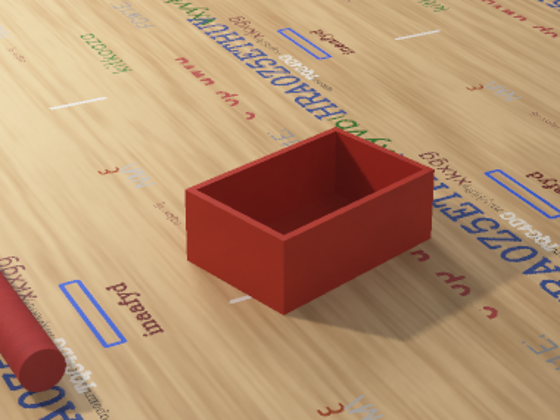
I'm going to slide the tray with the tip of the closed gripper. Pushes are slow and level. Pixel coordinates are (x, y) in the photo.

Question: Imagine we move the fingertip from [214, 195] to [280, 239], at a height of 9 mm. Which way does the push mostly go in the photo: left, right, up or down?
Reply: right

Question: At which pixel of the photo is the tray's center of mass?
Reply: [311, 222]

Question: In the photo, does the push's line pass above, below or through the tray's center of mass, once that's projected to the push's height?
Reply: Below it

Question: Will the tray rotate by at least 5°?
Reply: Yes.
